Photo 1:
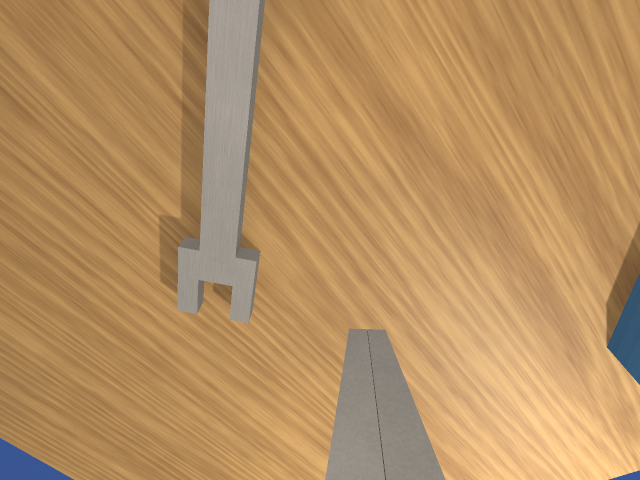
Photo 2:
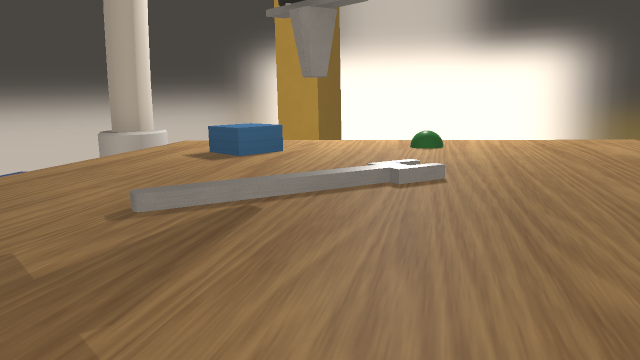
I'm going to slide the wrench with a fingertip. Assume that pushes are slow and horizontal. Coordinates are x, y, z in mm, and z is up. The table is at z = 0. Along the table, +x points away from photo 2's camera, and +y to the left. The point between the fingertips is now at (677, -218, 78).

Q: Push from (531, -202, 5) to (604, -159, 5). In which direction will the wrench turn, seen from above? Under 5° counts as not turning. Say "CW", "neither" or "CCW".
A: CW
